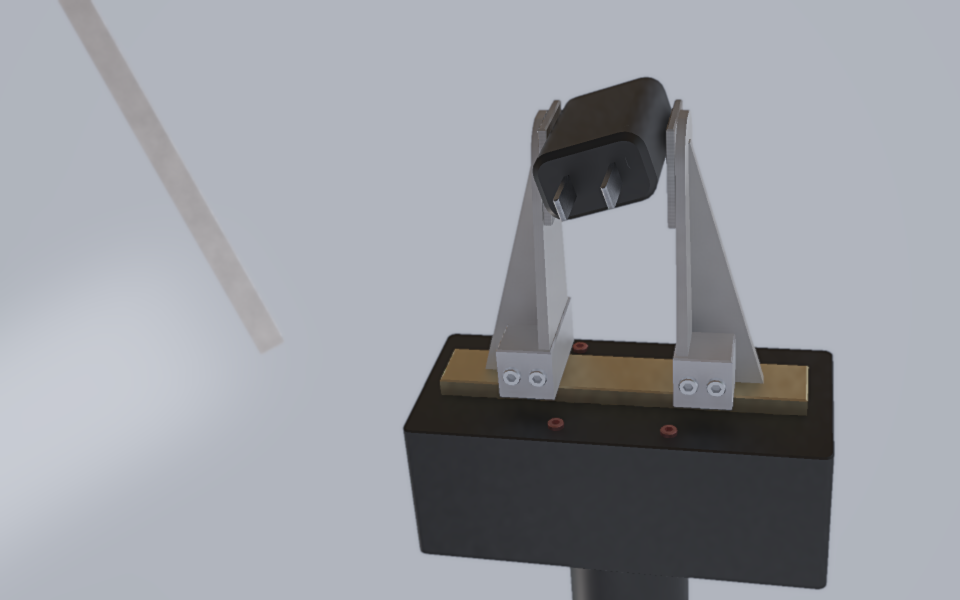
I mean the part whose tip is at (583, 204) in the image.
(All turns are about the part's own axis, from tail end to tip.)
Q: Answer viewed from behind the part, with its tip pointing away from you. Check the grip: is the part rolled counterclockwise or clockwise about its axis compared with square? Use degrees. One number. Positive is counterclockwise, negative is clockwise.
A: -17
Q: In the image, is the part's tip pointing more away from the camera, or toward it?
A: Toward
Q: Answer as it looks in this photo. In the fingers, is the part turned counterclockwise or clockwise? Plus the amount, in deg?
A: Counterclockwise, 17 degrees
